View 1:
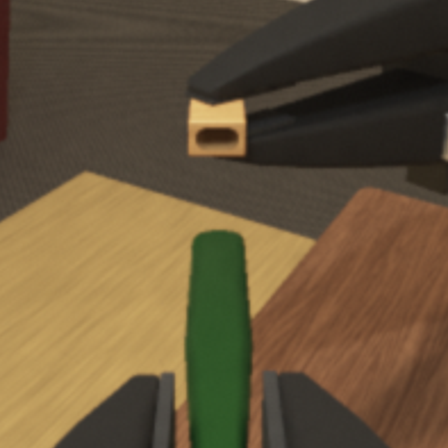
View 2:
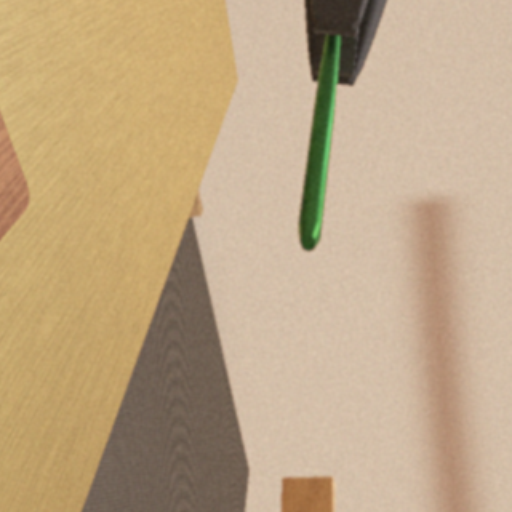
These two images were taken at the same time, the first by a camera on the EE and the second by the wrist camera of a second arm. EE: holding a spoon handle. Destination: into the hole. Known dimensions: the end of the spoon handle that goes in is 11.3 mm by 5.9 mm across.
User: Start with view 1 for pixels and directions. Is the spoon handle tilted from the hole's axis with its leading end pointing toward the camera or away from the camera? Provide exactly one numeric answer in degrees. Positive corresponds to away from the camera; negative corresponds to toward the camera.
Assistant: 5

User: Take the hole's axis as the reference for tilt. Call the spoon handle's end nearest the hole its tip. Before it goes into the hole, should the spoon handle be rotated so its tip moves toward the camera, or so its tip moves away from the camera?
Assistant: It should be rotated so its tip moves toward the camera.

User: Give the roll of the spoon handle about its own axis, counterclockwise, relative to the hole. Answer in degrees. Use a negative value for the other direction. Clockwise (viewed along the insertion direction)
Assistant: 0

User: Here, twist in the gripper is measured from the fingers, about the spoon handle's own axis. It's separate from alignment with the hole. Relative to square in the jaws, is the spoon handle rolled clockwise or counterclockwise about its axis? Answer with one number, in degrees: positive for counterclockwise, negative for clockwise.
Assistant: 0

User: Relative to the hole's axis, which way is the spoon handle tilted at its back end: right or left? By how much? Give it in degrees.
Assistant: 0°
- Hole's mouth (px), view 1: (217, 139)
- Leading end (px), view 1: (218, 237)
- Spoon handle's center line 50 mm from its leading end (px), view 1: (218, 344)
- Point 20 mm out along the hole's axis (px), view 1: (217, 164)
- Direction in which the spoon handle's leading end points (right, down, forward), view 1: [-0.05, -0.22, 0.97]
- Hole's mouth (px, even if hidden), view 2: (308, 488)
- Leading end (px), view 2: (308, 243)
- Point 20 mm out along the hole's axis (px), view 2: (308, 399)
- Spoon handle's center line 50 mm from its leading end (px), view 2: (325, 104)
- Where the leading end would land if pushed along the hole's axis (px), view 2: (306, 487)
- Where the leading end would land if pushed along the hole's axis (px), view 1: (218, 140)
